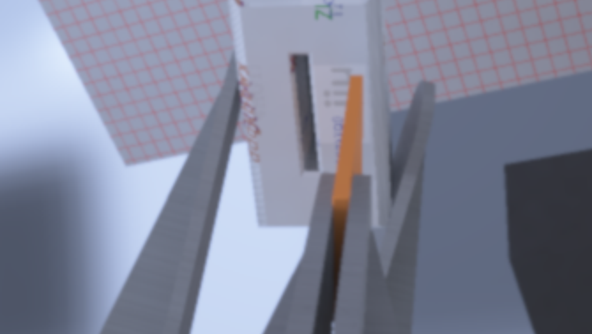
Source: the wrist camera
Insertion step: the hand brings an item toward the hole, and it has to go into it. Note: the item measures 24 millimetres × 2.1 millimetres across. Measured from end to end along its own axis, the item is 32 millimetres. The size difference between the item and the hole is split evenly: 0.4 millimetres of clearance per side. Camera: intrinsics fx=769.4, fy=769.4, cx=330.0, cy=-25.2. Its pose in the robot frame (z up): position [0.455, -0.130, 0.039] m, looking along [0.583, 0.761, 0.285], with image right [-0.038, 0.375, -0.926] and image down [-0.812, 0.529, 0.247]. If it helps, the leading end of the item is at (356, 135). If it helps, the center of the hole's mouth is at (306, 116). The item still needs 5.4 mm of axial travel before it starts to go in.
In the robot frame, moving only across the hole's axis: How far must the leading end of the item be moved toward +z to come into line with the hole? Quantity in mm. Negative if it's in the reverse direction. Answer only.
9.0

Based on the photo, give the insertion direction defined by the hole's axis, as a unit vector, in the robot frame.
[0.84, 0.54, 0.08]

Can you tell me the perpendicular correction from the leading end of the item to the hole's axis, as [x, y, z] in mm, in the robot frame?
[1.0, -2.9, 9.0]

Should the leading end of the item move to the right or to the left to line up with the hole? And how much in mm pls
Left, 9.4 mm

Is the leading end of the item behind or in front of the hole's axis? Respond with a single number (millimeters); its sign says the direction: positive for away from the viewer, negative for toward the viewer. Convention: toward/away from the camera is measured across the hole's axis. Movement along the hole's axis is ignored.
-1.6

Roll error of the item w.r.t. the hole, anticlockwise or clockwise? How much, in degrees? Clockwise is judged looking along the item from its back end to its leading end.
Clockwise, 3.6 degrees

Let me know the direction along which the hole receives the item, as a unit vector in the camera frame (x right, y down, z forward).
[0.10, -0.37, 0.92]

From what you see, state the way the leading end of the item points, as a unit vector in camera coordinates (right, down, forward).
[0.10, -0.37, 0.92]

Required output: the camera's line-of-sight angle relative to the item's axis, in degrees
34.0 degrees

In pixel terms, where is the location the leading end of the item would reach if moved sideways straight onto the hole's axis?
(302, 133)

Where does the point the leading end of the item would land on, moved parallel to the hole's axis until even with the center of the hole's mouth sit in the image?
(358, 118)

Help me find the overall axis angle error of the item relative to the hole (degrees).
0.0 degrees
